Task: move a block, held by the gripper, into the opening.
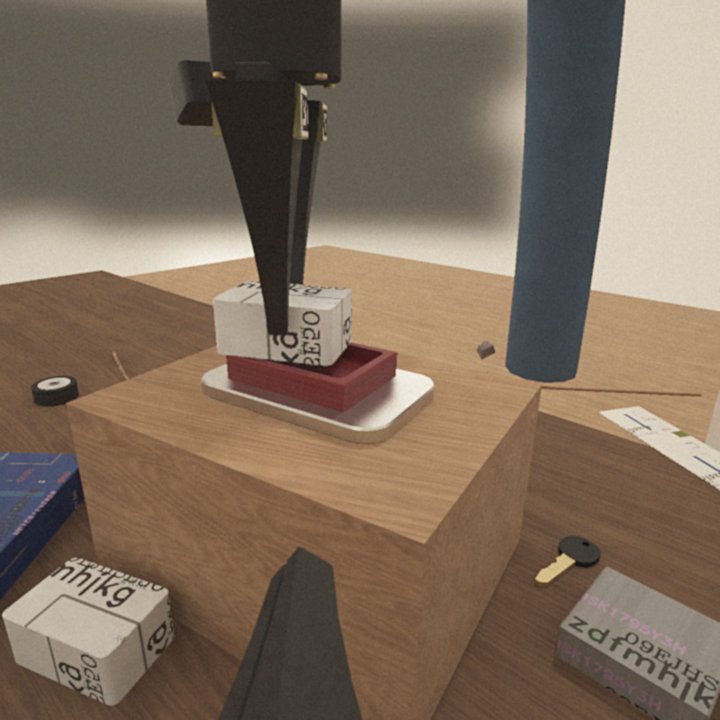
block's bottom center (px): [286, 346]
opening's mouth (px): [312, 352]
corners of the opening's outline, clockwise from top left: [238, 353], [290, 331], [385, 352], [341, 379]
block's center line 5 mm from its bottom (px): [286, 336]
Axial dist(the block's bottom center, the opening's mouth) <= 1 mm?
yes
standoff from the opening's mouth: 0.3 mm
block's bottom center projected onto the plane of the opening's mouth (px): [286, 347]
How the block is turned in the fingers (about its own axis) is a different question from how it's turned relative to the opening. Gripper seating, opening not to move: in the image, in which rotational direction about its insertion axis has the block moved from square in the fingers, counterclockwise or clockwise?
Clockwise
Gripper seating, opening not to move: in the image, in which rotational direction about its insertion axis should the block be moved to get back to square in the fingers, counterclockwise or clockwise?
Counterclockwise
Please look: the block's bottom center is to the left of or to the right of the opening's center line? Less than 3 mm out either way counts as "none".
left
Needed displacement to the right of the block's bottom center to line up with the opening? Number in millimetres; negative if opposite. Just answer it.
12.2
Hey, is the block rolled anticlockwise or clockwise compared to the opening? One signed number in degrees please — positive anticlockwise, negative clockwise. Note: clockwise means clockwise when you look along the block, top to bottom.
16.6
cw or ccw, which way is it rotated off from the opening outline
ccw
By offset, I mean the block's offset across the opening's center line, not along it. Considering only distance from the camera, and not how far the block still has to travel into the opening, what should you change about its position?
Move it closer to the camera
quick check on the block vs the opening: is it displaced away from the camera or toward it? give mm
away from the camera, 9.1 mm
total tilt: 0.5°
